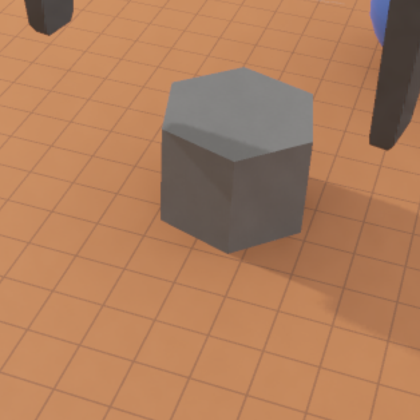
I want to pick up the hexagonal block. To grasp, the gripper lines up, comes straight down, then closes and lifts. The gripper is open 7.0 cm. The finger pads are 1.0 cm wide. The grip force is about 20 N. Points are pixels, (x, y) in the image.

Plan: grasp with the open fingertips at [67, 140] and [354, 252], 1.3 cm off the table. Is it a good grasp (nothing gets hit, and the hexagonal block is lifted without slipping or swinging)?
No
